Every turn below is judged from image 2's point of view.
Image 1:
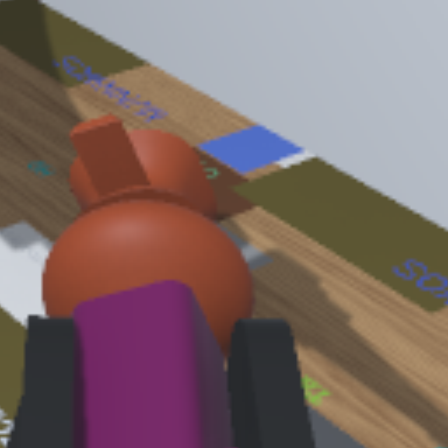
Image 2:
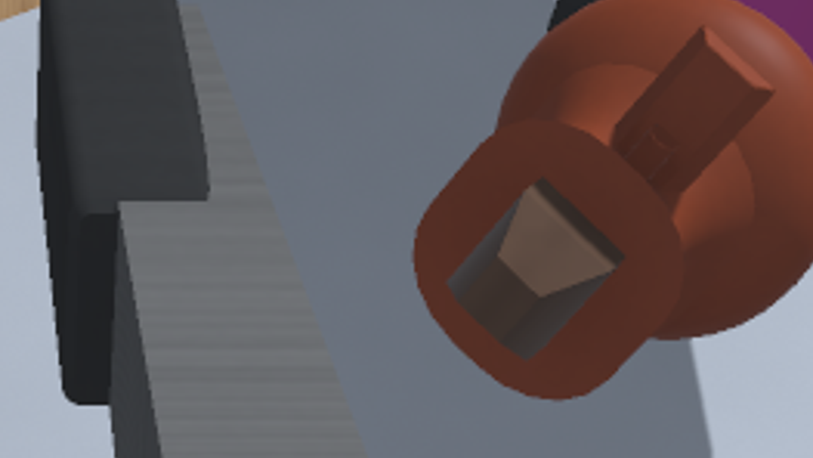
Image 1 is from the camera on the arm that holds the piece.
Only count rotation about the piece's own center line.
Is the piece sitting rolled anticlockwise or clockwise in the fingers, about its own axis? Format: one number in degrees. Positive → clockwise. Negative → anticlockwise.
22

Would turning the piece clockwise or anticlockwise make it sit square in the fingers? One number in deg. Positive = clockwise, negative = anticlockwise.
-22

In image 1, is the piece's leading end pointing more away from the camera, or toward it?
away
